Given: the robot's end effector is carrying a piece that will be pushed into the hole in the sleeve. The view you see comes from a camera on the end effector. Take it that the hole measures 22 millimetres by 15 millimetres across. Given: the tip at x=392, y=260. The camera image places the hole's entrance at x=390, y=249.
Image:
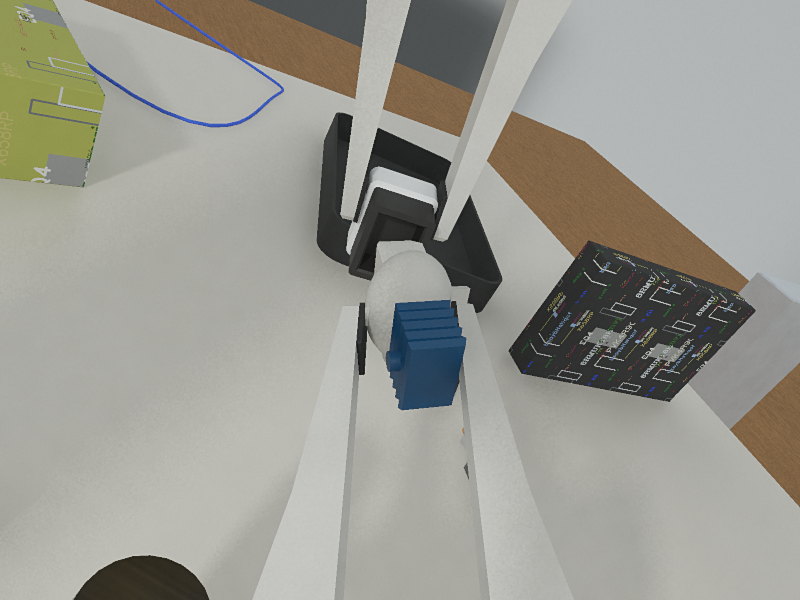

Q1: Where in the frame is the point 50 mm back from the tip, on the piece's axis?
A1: x=431, y=376
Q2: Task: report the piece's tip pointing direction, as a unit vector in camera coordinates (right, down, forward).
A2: [-0.21, -0.64, 0.73]
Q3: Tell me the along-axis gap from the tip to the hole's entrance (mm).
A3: 6.1 mm
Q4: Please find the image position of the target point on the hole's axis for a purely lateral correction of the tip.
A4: x=390, y=260
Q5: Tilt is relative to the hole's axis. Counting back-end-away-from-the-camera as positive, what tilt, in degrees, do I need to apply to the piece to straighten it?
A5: -3 degrees
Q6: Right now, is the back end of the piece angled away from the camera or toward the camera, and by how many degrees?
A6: Away from the camera, 3 degrees
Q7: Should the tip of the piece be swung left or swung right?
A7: It should be swung right.
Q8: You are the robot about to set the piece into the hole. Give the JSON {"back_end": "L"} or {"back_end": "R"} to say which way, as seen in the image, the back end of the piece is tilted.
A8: {"back_end": "R"}
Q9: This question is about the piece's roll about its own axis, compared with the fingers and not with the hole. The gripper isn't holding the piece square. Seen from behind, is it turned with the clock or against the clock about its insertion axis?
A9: It's turned with the clock.
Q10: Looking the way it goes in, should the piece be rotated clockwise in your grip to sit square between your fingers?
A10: No
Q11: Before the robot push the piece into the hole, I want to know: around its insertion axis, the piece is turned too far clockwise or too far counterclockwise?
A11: Too far counterclockwise
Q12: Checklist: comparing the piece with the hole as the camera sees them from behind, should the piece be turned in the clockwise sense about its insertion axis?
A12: Yes
